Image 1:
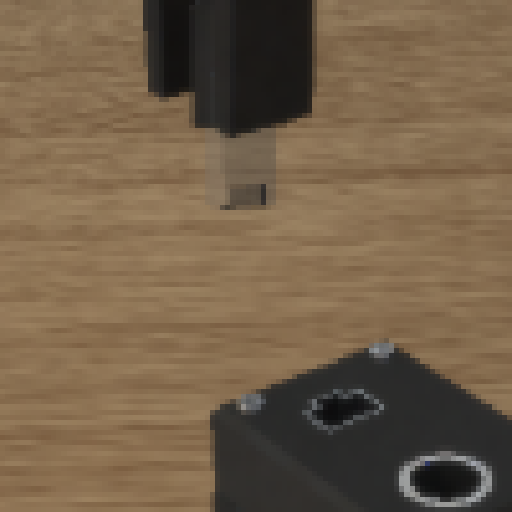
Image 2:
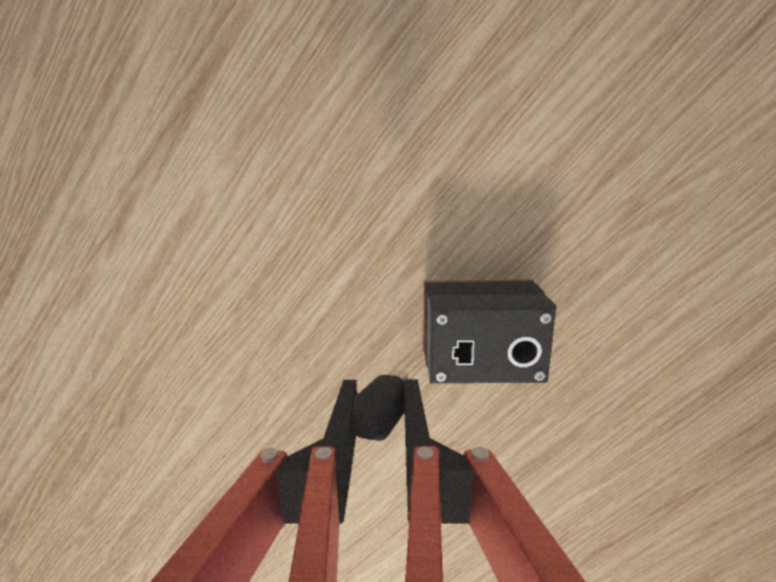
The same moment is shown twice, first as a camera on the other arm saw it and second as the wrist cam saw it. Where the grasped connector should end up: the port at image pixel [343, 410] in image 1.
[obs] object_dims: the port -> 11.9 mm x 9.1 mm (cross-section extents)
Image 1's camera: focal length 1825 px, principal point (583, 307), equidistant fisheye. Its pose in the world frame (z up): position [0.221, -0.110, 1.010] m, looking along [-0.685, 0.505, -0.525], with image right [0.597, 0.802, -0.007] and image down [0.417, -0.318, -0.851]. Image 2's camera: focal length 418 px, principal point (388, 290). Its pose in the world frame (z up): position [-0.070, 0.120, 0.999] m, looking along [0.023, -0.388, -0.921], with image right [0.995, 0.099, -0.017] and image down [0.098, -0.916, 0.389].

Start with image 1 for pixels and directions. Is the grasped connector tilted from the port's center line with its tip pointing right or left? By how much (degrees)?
Left, 1 deg
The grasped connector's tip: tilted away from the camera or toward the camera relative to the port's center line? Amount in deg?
Toward, 21 deg
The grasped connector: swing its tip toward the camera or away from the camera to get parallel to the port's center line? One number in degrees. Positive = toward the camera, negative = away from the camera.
-21
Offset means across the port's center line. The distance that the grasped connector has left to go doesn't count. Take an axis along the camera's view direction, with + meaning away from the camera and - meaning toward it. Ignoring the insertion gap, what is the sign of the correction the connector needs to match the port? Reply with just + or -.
-
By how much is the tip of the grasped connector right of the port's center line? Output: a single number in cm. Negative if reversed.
-1.8
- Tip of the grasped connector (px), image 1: (240, 206)
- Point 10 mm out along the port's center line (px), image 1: (343, 363)
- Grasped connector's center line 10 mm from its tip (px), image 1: (240, 153)
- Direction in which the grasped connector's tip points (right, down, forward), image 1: [-0.01, 0.99, 0.14]
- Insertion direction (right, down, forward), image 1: [-0.05, 0.88, 0.48]
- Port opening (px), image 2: (465, 352)
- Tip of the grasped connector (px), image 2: (400, 383)
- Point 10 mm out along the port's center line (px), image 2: (468, 362)
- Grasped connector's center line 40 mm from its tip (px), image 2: (368, 420)
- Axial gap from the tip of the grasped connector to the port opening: 2.9 cm
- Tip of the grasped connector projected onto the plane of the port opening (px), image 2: (399, 352)
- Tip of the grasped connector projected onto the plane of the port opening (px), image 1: (246, 341)
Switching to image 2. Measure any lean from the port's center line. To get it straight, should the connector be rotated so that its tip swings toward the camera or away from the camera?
Toward the camera
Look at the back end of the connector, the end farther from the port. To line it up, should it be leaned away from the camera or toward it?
Away
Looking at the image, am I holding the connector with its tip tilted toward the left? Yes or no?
No
